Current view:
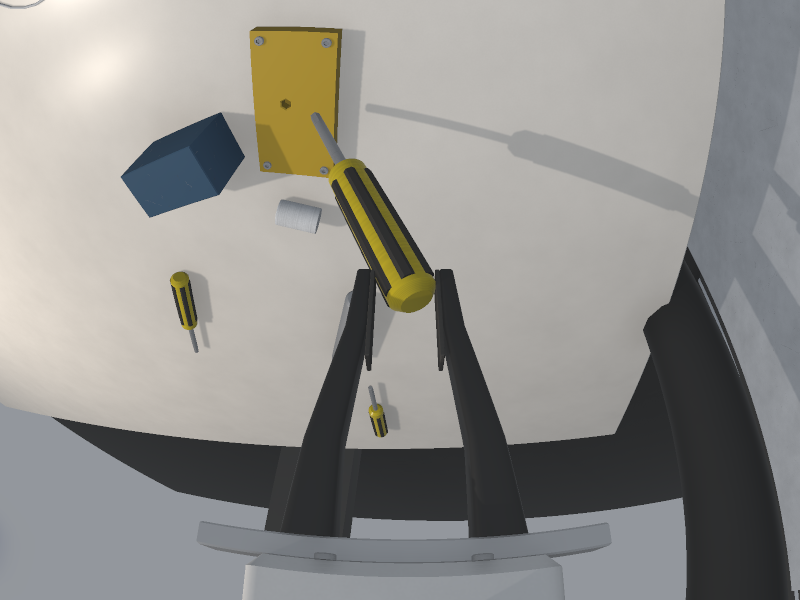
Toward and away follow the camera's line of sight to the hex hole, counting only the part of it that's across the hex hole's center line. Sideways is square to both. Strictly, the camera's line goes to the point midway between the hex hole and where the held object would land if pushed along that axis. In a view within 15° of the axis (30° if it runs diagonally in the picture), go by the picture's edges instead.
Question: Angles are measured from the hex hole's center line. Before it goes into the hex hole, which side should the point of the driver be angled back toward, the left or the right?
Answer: It should be angled back toward the right.

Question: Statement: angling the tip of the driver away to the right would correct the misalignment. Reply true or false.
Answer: true

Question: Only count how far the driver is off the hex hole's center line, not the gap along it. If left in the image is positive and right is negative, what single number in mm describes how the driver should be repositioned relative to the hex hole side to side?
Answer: +17 mm

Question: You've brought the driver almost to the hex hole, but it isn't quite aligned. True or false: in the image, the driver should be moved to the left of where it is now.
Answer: True
